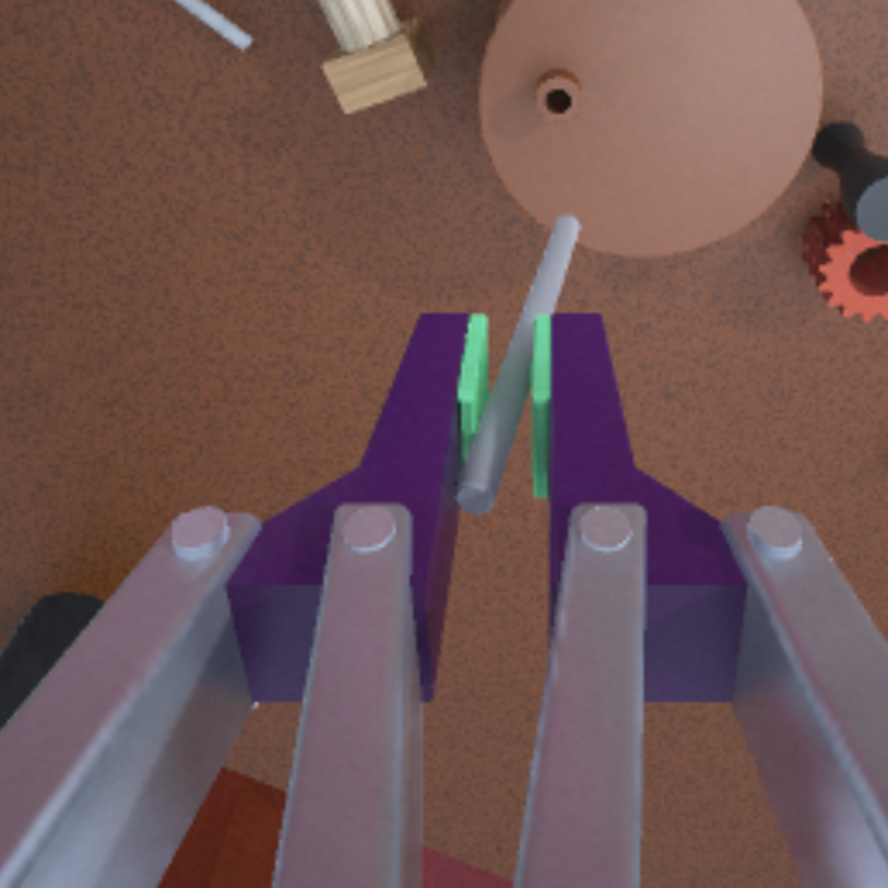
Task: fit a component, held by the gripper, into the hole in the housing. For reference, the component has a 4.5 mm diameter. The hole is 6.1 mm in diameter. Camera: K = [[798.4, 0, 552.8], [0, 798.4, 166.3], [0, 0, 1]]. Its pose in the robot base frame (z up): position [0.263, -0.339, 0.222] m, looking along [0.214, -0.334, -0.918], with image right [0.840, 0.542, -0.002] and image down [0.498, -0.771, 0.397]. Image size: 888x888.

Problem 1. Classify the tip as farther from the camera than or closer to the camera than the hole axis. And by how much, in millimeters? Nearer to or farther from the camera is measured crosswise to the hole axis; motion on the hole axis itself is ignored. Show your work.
Tip at [568, 224], hole at [558, 101]
Gap along the axis ≈ 42.0 mm
Pushed straight in, it lands at [565, 141]
Its miss has a component of 40.6 px farther from the camera
Scale that way ≈ 4.04 px/mm
Offset = 40.6 / 4.04 = 10.0 mm
Answer: farther, 10.0 mm
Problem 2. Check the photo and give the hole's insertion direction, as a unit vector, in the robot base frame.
[0.00, 0.00, -1.00]
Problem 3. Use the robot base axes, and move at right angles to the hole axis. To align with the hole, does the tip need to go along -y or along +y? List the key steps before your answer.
Move right ≈ -1.5 mm, along [0.83, 0.56, 0.00]
Move farther from the camera ≈ -10.1 mm, along [0.56, -0.83, 0.00]
y: -1.5 × 0.56 + -10.1 × -0.83 = 7.5 mm
Answer: +y
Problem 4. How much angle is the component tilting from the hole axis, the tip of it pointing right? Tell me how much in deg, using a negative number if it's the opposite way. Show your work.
Tip at [568, 224]
50 mm back along its center line: [511, 388]
If it were straight, that would be at [573, 403]
The difference has a component of 62.0 px left
At about 7.72 px/mm, that's 62.0 / 7.72 = 8.0 mm
Its tail end leans asin(8.0 / 50) = 9° that way, so its tip points right
Answer: 9
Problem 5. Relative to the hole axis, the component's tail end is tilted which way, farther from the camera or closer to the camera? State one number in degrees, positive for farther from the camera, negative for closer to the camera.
-2
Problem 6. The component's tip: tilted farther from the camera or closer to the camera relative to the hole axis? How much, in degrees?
farther, 2°
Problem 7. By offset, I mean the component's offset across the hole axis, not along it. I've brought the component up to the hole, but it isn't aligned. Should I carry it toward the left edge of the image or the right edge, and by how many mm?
The left edge, 1.5 mm
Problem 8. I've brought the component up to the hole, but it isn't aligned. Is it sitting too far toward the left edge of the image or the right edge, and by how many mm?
The right edge, 1.5 mm
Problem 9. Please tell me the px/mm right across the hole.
4.3
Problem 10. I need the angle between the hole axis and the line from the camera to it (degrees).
19°
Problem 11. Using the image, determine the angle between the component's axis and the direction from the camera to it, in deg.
27°
